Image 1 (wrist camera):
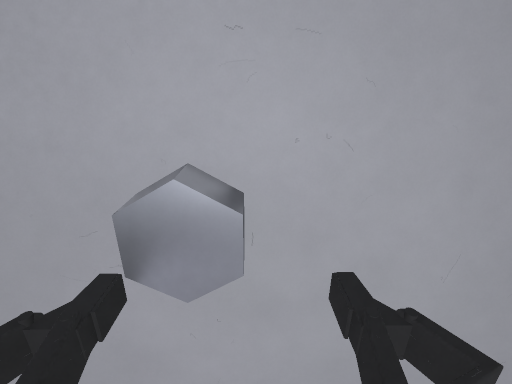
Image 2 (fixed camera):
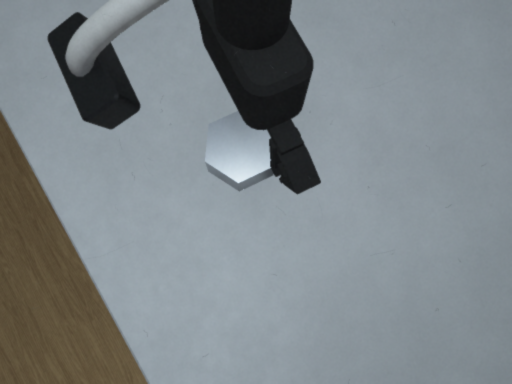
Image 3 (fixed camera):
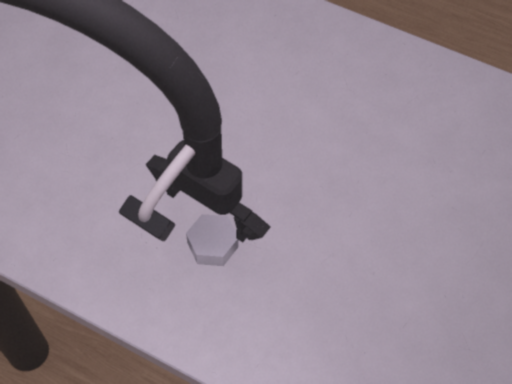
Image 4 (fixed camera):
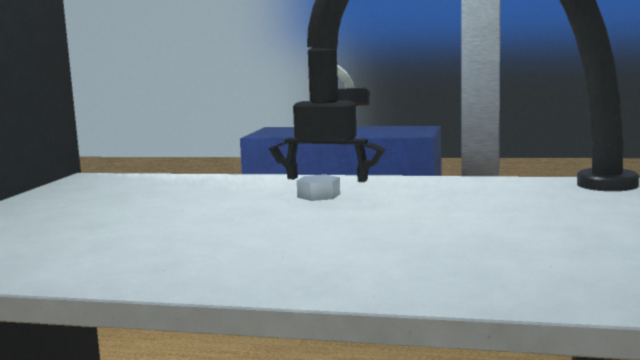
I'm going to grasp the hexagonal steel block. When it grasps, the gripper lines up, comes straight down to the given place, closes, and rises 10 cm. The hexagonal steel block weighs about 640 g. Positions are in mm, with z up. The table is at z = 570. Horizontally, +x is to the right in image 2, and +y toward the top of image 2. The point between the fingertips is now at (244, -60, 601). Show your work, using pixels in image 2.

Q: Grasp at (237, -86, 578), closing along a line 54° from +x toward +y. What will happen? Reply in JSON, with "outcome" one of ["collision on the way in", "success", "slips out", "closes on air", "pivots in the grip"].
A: Open fingertips: (208, 193) and (276, 108)
Their height above the table: 8 mm
Way in: clear.
The fingers overlap it by 20 mm from their tips.
Width at the pads: 59 mm
Once gripped, the pads press on it head-on.
Weight: about 640 g
Center of mass: (241, 150), 1 mm horizontally from the middle of where it's gripped
The pads can hold that.
Answer: {"outcome": "success"}
